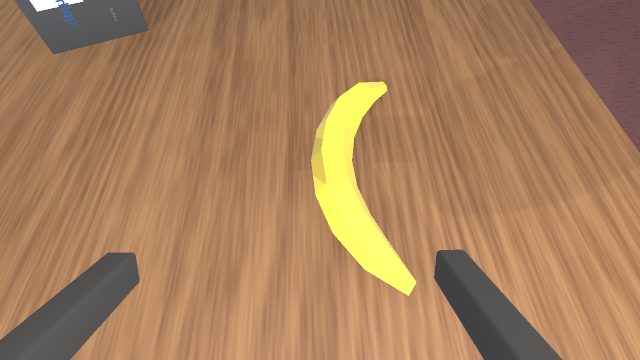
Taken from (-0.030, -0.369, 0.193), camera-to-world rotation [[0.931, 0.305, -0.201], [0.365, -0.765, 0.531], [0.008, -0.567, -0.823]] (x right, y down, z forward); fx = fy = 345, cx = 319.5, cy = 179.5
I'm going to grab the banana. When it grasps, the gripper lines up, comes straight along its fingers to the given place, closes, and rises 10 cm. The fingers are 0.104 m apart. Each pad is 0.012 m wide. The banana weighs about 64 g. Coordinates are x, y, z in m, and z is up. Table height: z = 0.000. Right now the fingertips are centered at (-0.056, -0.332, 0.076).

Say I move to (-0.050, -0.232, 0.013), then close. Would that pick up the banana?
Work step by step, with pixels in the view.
Open fingertips: (286, 166) and (445, 165)
Their height above the table: 0.013 m
Way in: clear.
The fingers overlap it by 0.023 m from their tips.
Width at the pads: 0.027 m
Once gripped, the pads press on it about 20° from head-on.
Weight: about 64 g
Center of mass: (347, 161)
The pads can hold that.
Answer: Yes.

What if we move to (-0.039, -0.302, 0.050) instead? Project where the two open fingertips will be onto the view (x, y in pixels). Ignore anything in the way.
(238, 240) and (469, 238)

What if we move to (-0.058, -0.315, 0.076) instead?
(164, 224) and (438, 222)

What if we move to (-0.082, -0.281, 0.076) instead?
(164, 142) and (397, 142)

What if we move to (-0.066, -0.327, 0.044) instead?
(157, 275) and (393, 273)

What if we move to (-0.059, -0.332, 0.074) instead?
(134, 265) and (425, 263)

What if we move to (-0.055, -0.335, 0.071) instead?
(141, 278) and (431, 276)

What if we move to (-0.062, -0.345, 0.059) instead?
(123, 307) and (400, 304)

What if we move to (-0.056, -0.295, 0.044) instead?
(216, 221) and (430, 220)
